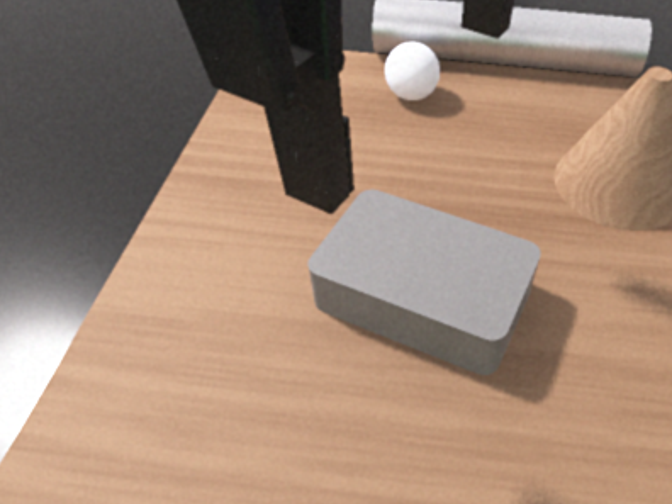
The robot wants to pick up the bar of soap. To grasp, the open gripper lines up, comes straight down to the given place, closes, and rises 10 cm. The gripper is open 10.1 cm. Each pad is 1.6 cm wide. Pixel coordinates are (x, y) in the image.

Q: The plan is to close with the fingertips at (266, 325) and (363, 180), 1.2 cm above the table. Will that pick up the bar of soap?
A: No
